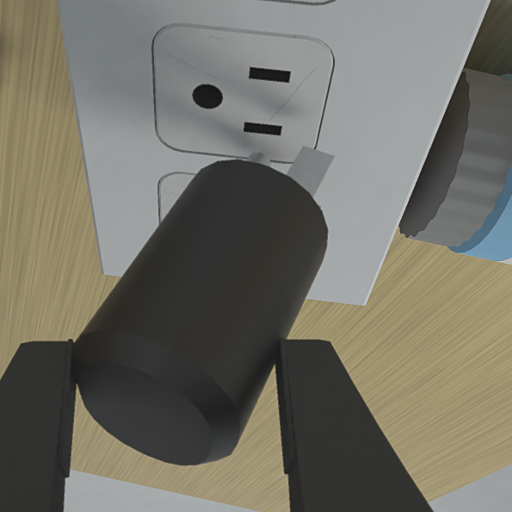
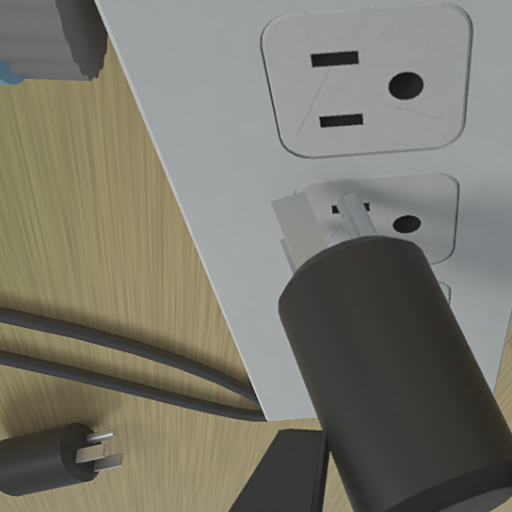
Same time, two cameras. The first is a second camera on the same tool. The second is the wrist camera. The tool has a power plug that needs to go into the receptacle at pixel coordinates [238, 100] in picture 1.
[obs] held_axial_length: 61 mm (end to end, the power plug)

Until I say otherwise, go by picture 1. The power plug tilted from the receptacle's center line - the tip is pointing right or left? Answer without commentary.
Right
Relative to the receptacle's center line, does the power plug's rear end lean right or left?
Left
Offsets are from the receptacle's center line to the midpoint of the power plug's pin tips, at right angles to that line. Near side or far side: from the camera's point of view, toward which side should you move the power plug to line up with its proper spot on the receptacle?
Near side
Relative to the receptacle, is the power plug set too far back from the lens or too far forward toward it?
Too far back from the lens, 12 mm.
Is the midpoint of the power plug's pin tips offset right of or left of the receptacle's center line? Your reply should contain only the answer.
Right
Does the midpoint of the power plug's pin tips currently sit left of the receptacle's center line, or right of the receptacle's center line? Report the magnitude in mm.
Right, 11 mm
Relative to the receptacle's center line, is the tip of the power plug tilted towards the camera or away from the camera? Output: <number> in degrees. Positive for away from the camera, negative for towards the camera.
7
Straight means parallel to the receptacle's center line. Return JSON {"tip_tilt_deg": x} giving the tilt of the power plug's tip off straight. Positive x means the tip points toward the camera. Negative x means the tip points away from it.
{"tip_tilt_deg": -7}
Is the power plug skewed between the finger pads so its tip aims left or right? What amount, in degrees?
Right, 26 deg
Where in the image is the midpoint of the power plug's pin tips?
[288, 170]
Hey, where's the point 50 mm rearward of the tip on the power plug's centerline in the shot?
[178, 358]
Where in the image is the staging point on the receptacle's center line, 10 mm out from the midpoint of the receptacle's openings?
[233, 137]
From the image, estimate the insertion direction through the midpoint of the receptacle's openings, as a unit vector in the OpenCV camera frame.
[0.12, -0.82, 0.56]
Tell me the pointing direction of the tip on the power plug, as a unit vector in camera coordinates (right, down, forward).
[0.41, -0.69, 0.60]
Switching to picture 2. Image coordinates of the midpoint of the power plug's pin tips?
[317, 209]
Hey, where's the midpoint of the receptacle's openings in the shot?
[378, 226]
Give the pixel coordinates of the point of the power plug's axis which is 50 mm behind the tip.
[422, 452]
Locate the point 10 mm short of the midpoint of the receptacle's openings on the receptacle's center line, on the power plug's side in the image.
[381, 266]
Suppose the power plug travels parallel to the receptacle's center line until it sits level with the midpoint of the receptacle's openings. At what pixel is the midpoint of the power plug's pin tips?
[317, 190]
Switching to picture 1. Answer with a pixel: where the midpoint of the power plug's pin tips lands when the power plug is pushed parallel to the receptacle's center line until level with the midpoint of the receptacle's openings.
[289, 154]
